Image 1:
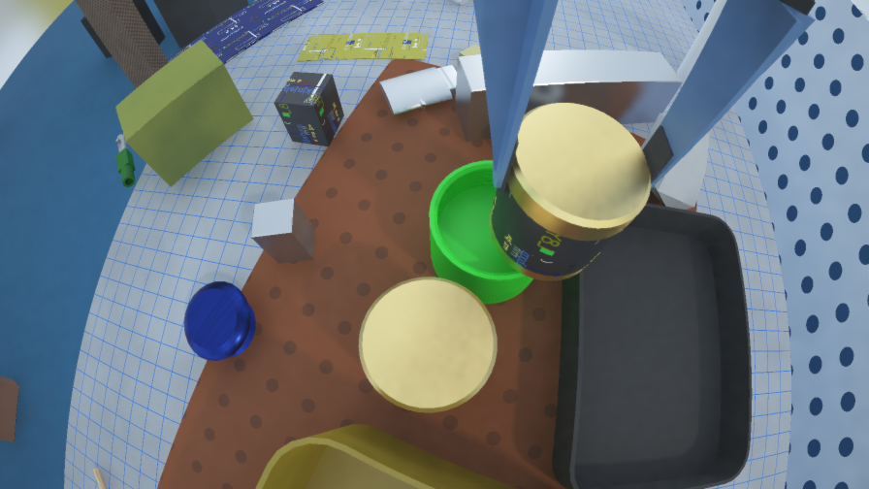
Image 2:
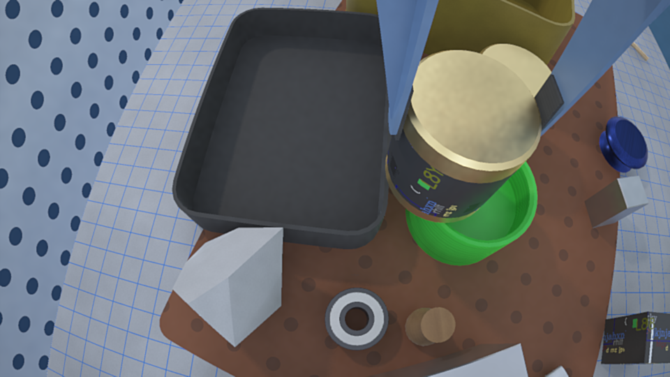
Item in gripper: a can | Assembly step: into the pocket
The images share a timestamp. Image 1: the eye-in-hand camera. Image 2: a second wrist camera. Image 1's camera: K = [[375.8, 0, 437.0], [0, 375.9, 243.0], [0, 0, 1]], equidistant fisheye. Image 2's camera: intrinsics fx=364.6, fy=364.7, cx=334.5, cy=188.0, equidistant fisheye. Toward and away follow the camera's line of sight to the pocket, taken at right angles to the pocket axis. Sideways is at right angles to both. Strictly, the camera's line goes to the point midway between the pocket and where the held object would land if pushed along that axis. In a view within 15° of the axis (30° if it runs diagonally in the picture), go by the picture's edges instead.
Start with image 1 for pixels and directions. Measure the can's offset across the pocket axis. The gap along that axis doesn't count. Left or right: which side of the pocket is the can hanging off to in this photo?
right
